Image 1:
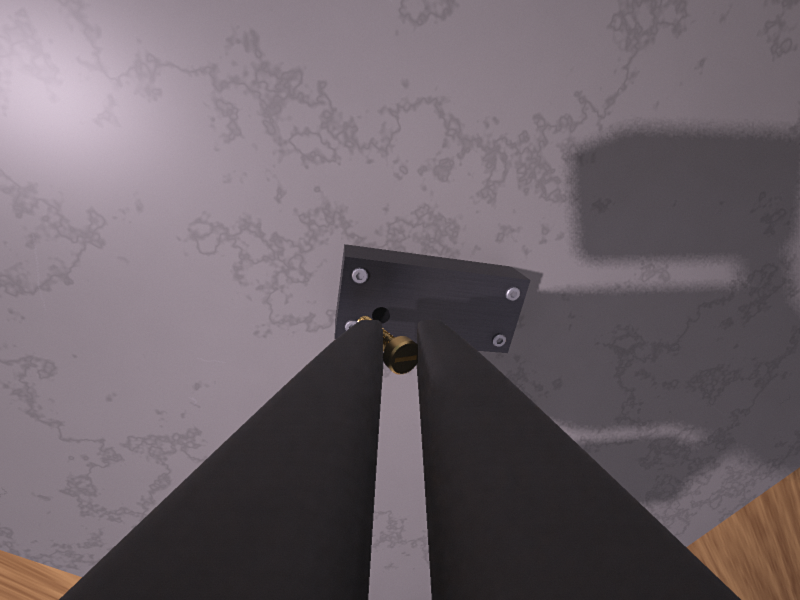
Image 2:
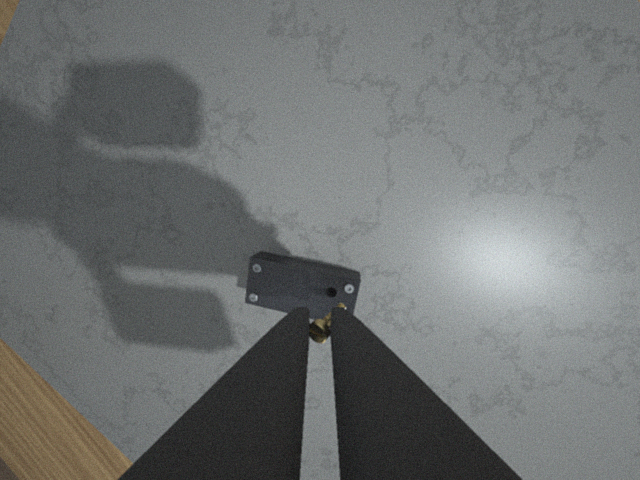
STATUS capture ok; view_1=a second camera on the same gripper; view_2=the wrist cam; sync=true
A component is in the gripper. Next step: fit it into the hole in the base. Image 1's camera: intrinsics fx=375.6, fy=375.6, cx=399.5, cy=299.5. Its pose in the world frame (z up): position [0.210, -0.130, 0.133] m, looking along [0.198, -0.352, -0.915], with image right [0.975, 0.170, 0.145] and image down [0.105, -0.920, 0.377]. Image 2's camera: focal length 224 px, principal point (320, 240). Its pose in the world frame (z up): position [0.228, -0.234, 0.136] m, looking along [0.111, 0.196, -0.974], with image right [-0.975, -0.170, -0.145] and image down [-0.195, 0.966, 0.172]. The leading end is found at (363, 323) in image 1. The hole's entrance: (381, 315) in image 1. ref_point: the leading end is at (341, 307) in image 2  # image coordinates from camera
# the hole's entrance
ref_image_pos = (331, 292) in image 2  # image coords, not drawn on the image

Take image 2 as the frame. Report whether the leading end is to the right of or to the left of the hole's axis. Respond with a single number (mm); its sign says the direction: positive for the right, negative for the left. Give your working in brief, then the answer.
Leading end at (341, 307), hole at (331, 292)
Gap along the axis ≈ 11.5 mm
Pushed straight in, it lands at (342, 298)
Its miss has a component of 12.2 px to the right
Scale that way ≈ 1.78 px/mm
Offset = 12.2 / 1.78 = 6.9 mm
=> 6.9
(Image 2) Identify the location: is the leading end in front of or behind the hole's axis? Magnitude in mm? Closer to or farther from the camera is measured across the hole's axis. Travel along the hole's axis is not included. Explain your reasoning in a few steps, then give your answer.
Image 2: leading end at (341, 307), hole at (331, 292)
Image 1: leading end at (363, 323), hole at (381, 315)
Let g be the gap along the axis, d the offset away from image 2's camera, and s the offset to the right in image 2
s ≈ 6.8 mm
In image 2 it looks 6.2 mm out along the axis: 0.4 g + 0.91 d - 0.06 s = 6.2
In image 1 it looks 1.1 mm out along the axis: 0.43 g - 0.85 d - 0.3 s = 1.1
Solving: g = 11.6 mm, d = 2.2 mm
=> behind, 2.2 mm
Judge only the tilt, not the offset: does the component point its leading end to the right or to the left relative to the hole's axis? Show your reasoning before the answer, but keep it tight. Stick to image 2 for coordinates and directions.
Leading end at (341, 307)
20 mm back along its center line: (322, 327)
If it were straight, that would be at (339, 329)
The difference has a component of 17.0 px to the left
At about 2.32 px/mm, that's 17.0 / 2.32 = 7.3 mm
Its back end leans asin(7.3 / 20) = 21° that way, so its leading end points to the right
=> right
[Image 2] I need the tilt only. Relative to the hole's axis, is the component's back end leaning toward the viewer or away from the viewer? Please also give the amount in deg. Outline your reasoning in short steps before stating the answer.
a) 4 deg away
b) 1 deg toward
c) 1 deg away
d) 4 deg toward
Leading end at (341, 307)
20 mm back along its center line: (322, 327)
If it were straight, that would be at (339, 329)
The difference has a component of 3.2 px away from the viewer
At about 2.09 px/mm, that's 3.2 / 2.09 = 1.5 mm
Its back end leans asin(1.5 / 20) = 4° that way, so its leading end points toward the viewer
=> a
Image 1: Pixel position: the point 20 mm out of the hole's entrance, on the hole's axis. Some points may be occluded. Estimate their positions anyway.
(387, 343)
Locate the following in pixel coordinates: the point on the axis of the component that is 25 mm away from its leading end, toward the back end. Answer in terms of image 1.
(405, 358)
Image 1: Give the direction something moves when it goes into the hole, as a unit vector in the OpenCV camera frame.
[-0.15, -0.38, 0.91]
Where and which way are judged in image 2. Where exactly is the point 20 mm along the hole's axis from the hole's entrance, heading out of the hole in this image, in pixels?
(327, 309)
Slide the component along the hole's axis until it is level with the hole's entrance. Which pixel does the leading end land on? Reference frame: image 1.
(361, 308)
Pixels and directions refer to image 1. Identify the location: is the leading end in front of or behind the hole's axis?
in front
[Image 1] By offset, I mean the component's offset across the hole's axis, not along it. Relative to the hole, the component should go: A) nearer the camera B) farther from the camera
B
